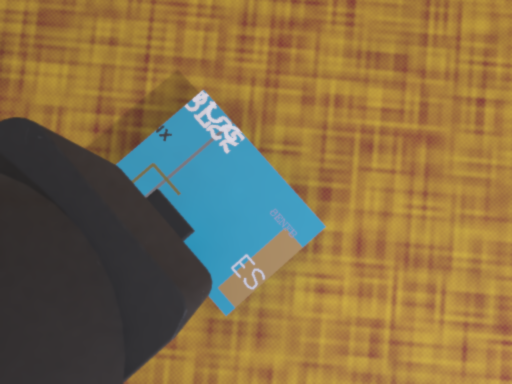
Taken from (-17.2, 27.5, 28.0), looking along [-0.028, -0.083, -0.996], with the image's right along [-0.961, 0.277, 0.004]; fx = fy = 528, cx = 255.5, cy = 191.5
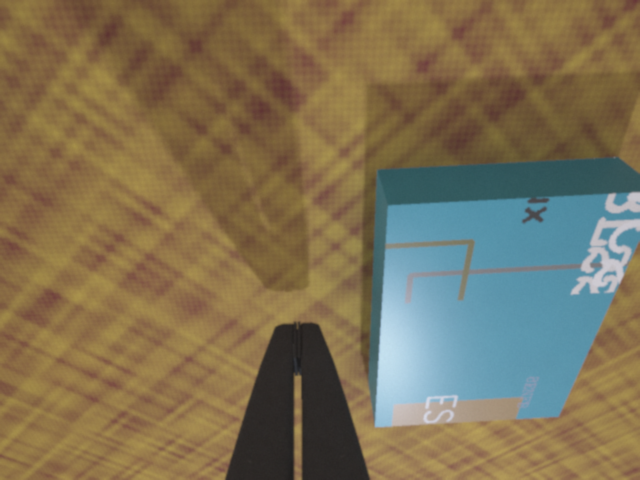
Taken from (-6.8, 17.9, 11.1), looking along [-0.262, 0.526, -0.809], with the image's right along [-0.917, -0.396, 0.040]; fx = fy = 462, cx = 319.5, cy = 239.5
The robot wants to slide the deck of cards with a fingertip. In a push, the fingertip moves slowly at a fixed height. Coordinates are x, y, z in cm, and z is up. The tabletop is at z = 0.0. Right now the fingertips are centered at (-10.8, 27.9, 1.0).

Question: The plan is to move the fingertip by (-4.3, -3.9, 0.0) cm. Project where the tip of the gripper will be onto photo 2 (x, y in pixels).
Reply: (482, 279)

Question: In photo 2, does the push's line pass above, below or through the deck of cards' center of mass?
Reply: Above it

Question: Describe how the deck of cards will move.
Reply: It slides, and turns clockwise by about 20° (seen from above).

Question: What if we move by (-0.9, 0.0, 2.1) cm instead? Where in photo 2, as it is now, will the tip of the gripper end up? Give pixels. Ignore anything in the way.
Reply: (328, 395)
